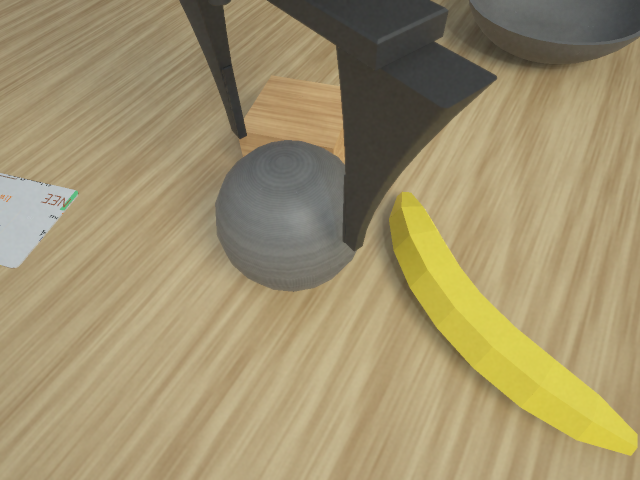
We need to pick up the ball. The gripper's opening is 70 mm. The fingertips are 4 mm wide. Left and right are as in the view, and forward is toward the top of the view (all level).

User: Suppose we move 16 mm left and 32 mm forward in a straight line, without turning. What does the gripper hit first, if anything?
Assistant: The ball
